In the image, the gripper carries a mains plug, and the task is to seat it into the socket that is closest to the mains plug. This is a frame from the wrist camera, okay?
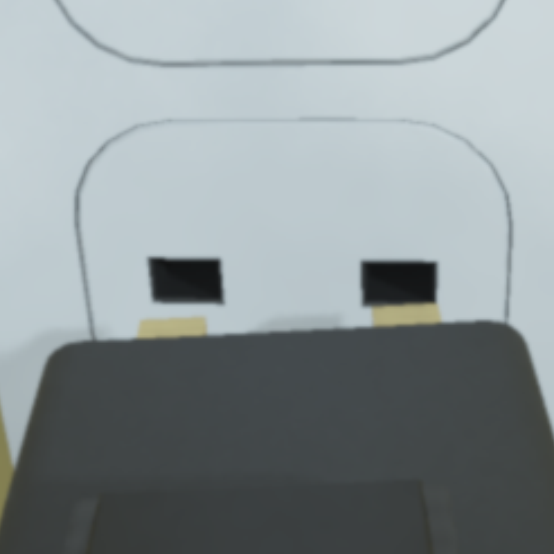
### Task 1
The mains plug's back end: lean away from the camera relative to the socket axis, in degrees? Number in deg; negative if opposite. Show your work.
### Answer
Tip at (289, 326)
20 mm back along its center line: (290, 461)
If it were straight, that would be at (261, 452)
The difference has a component of 2.7 px further from the camera
At about 9.65 px/mm, that's 2.7 / 9.65 = 0.3 mm
Its back end leans asin(0.3 / 20) = 1° that way, so its tip points nearer to the camera
Answer: 1
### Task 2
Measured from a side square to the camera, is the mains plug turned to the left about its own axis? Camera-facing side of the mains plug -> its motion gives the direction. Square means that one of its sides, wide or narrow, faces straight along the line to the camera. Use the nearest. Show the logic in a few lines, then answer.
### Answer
Across its tip, its midline runs from (143, 334) to (437, 318)
Square to the camera, that would run from (142, 327) to (437, 325)
So it's rolled about 3° to the left
Answer: Yes
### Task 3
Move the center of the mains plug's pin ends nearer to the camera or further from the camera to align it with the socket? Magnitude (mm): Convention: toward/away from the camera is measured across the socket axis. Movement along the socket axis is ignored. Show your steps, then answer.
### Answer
Tip at (289, 326), socket at (291, 282)
Gap along the axis ≈ 9.1 mm
Pushed straight in, it lands at (300, 281)
Its miss has a component of 3.4 px nearer to the camera
Scale that way ≈ 8.52 px/mm
Offset = 3.4 / 8.52 = 0.4 mm
Answer: 0.4 mm further
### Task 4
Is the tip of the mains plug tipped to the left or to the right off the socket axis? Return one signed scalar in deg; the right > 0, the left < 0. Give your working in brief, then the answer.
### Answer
Tip at (289, 326)
20 mm back along its center line: (290, 461)
If it were straight, that would be at (261, 452)
The difference has a component of 30.3 px to the right
At about 12.29 px/mm, that's 30.3 / 12.29 = 2.5 mm
Its back end leans asin(2.5 / 20) = 7° that way, so its tip points to the left
Answer: -7
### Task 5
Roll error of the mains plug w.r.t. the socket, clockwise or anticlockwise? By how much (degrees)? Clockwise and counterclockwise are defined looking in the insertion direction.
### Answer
1° anticlockwise
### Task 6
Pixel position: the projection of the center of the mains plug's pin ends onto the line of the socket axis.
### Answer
(280, 328)
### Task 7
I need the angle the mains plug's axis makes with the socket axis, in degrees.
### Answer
7
